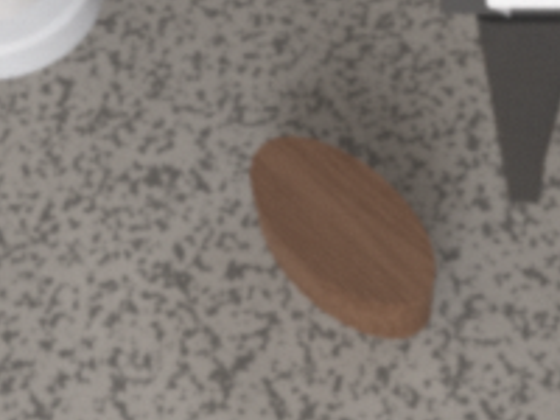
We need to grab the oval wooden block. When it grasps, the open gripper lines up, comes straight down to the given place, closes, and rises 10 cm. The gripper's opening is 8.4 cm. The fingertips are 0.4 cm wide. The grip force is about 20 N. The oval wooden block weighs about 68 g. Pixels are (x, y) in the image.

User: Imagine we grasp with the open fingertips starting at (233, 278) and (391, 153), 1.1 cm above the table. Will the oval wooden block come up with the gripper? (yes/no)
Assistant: yes
